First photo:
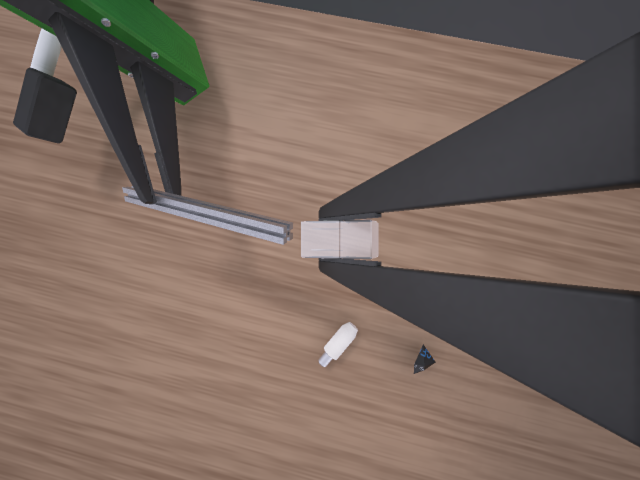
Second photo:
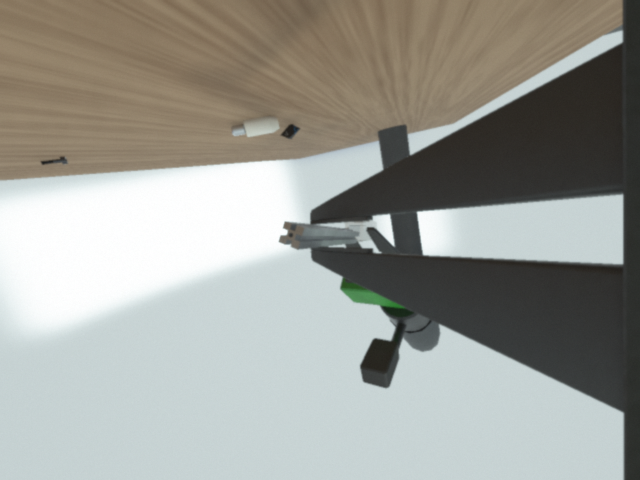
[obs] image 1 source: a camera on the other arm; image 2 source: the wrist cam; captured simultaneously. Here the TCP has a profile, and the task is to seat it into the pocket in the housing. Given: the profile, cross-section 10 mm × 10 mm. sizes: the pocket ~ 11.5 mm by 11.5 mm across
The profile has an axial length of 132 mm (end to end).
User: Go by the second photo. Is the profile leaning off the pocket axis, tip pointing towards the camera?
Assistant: no

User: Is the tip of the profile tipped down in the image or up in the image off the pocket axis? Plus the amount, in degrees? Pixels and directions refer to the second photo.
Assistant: down, 1°

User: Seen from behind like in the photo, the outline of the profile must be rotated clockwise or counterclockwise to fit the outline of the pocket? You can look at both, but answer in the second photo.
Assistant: counterclockwise

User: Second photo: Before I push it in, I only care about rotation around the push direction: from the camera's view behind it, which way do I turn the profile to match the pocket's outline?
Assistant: Counterclockwise

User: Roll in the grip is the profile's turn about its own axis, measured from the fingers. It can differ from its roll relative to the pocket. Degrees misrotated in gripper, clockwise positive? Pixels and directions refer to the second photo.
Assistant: +20°

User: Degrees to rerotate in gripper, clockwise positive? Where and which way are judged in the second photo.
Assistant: -20°

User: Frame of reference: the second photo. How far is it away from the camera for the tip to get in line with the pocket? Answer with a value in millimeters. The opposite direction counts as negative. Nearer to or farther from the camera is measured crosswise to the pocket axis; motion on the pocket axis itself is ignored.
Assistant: 3.4

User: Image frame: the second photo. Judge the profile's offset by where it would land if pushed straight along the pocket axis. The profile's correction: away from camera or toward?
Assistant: Away from the camera.

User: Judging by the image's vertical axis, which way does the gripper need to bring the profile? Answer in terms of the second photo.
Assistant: Up

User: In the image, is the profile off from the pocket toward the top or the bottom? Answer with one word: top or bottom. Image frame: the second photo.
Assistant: bottom
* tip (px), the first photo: (288, 233)
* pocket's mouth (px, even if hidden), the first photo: (308, 239)
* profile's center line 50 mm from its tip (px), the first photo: (218, 215)
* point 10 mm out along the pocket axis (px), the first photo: (292, 239)
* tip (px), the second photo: (352, 235)
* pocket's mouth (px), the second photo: (354, 231)
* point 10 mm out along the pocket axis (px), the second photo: (349, 231)
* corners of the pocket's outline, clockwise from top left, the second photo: (348, 225), (359, 224), (359, 237), (348, 237)
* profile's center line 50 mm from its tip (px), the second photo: (338, 235)
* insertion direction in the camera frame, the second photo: [0.50, -0.02, 0.87]
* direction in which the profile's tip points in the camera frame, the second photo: [0.29, -0.01, 0.96]
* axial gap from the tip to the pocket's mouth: 10.3 mm
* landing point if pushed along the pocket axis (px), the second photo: (357, 235)
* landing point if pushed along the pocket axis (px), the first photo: (305, 233)

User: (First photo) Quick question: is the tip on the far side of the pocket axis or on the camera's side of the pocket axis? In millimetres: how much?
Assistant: camera's side, 4.4 mm
